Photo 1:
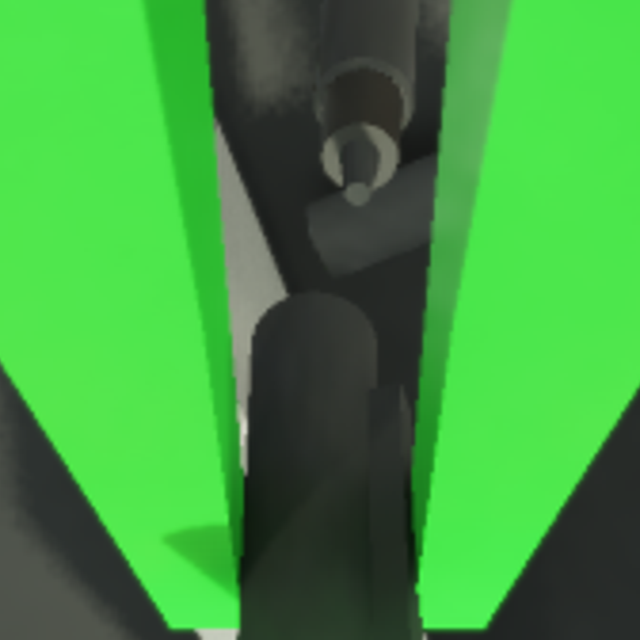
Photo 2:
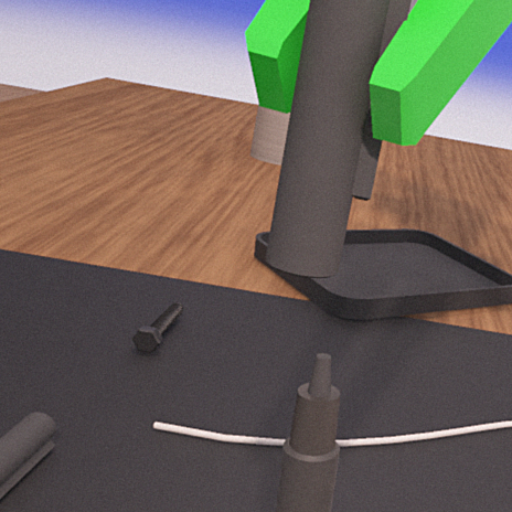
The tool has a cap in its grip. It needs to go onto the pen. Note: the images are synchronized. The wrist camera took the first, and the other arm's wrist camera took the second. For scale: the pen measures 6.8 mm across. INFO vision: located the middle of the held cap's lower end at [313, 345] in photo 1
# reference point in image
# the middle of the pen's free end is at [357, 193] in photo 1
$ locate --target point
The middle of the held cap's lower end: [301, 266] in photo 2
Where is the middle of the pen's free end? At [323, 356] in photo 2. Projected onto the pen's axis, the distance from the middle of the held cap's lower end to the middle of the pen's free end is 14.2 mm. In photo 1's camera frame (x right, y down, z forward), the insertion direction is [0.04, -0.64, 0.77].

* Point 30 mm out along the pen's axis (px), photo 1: [343, 412]
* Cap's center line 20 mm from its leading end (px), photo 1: [312, 490]
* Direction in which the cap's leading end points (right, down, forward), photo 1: [0.00, -0.60, 0.80]
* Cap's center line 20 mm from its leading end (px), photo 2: [329, 117]
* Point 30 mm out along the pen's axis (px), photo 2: [351, 150]
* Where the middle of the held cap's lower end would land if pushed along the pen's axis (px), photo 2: [290, 363]
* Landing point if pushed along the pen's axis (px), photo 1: [322, 247]
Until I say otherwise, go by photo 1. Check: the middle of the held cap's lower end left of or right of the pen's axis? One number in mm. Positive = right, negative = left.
-2.5
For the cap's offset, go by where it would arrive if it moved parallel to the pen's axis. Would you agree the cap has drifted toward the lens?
No
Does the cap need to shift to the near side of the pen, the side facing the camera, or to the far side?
near
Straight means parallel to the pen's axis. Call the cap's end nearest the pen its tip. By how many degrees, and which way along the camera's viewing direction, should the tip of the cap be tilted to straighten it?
3° toward the camera
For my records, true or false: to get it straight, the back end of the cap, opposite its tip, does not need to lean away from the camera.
False
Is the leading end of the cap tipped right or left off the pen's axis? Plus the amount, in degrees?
2° left
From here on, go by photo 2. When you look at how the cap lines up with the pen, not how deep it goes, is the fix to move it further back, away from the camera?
Yes
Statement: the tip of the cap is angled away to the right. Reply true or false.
false
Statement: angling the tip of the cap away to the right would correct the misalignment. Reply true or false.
true
